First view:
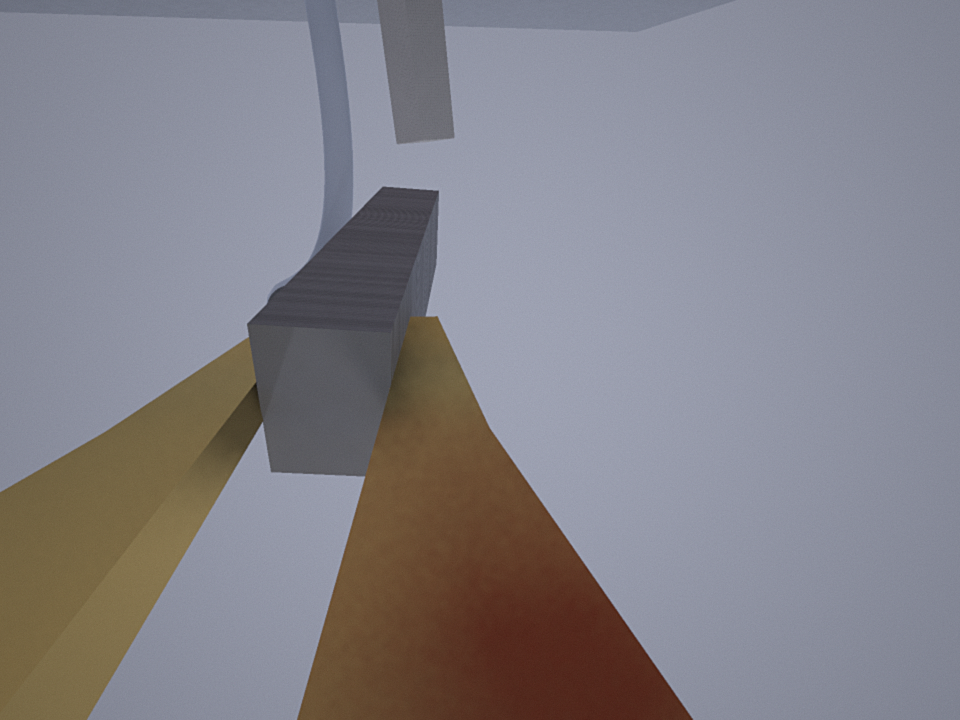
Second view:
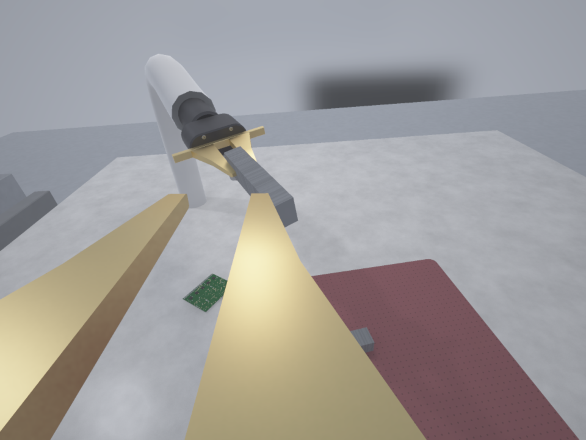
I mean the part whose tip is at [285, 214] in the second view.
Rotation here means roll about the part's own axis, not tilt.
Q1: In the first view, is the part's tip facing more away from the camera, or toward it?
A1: Away
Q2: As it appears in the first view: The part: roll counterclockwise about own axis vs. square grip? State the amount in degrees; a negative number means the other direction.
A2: -4
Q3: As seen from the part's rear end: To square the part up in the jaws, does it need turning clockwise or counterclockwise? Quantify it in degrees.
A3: Counterclockwise, 4°
